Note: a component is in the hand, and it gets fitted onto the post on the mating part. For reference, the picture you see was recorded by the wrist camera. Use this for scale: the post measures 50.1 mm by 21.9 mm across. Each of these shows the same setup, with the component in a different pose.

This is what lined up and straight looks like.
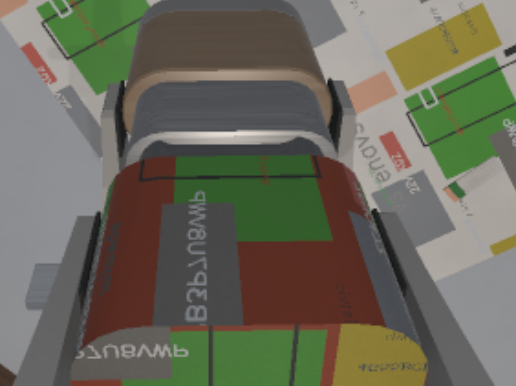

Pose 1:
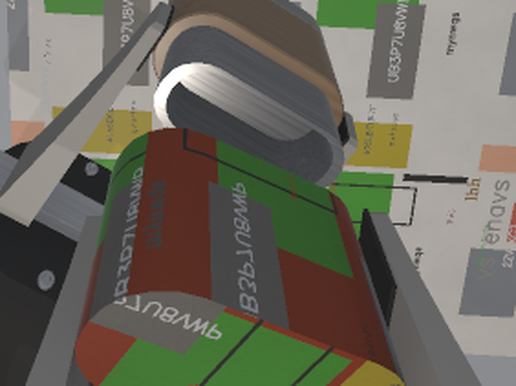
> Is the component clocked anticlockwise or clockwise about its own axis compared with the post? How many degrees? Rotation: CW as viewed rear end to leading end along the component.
Anticlockwise, 2°
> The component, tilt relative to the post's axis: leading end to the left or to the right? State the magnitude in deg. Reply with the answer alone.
Left, 4°
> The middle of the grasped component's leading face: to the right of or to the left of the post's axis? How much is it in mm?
Left, 3.9 mm
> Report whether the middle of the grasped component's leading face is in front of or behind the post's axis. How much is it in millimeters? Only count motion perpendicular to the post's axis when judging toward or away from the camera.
Behind, 6.4 mm
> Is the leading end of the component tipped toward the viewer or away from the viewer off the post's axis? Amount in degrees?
Toward, 3°
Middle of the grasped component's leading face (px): (233, 203)

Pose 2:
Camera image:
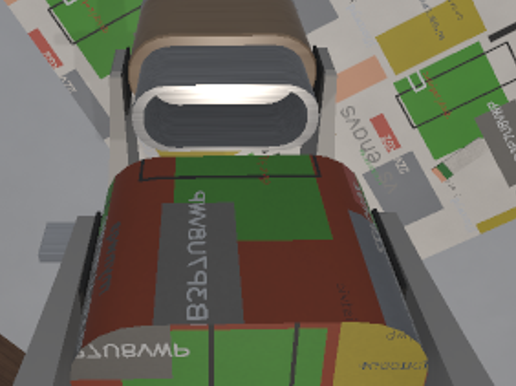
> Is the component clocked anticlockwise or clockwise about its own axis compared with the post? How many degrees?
0°
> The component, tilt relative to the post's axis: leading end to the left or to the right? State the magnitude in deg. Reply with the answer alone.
0°
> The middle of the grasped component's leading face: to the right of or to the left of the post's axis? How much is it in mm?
Right, 0.6 mm
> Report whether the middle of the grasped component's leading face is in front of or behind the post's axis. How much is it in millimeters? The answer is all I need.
Behind, 0.3 mm
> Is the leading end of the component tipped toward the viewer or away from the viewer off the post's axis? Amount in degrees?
0°
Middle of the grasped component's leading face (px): (234, 203)

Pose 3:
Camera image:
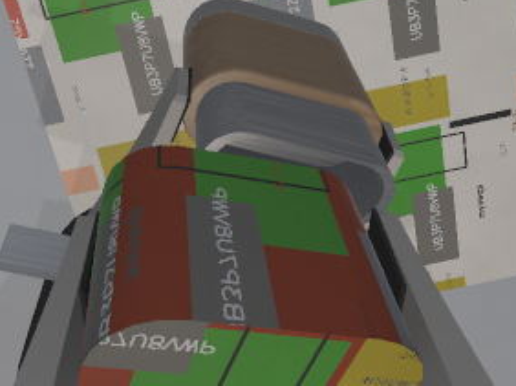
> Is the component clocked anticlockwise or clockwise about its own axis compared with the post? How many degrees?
Anticlockwise, 2°
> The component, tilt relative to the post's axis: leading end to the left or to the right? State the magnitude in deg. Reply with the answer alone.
Left, 3°
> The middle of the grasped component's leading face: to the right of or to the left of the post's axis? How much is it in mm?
Left, 16.1 mm
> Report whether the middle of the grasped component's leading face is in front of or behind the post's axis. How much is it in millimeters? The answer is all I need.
In front, 8.4 mm
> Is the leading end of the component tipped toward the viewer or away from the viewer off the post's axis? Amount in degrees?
Toward, 2°
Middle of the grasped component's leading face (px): (230, 203)
